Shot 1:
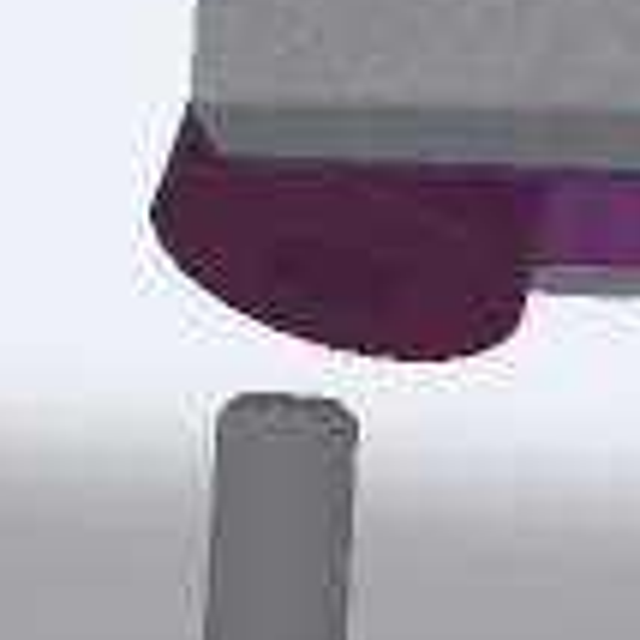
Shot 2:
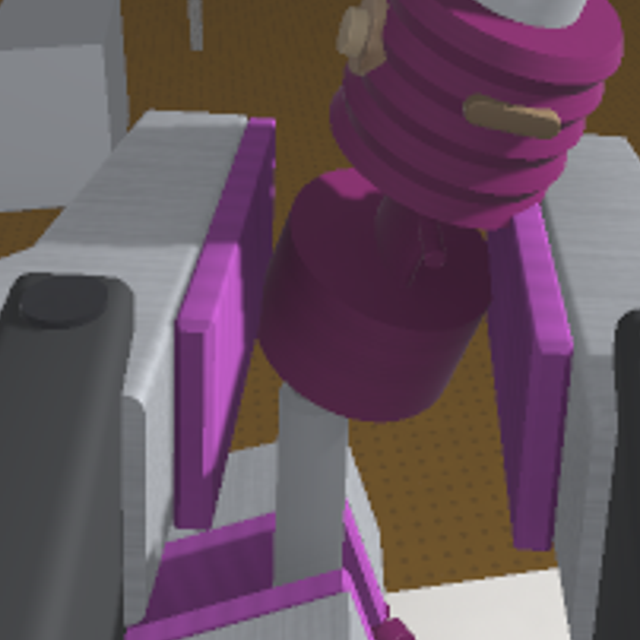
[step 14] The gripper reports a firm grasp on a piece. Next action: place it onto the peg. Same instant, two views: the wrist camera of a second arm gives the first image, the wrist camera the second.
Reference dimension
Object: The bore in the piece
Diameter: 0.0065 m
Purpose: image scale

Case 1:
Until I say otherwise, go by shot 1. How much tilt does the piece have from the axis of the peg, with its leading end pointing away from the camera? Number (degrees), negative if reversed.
-16
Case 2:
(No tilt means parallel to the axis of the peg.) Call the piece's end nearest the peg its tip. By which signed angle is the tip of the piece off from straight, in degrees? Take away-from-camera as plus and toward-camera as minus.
-16°
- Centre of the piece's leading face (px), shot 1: [332, 273]
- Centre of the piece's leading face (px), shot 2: [352, 334]
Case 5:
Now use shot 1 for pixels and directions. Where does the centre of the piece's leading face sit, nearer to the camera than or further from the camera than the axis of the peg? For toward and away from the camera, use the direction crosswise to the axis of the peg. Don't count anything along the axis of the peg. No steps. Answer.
Further
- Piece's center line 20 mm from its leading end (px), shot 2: [437, 151]
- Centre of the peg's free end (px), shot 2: [315, 384]
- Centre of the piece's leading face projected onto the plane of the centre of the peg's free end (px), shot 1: [324, 407]
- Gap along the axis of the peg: 6.0 mm
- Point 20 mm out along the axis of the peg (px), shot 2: [324, 170]
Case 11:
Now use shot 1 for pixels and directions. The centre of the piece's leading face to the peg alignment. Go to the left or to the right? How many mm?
1.6 mm left
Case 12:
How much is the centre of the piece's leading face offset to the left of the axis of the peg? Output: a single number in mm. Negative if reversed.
-1.6
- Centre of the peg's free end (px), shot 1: [289, 398]
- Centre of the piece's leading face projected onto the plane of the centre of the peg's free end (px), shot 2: [349, 396]
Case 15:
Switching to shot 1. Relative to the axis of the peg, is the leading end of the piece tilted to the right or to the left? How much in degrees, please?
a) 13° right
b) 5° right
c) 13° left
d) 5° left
c
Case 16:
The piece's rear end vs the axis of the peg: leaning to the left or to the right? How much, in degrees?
13° right
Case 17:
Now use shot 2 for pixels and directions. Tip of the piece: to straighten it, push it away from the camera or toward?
Toward
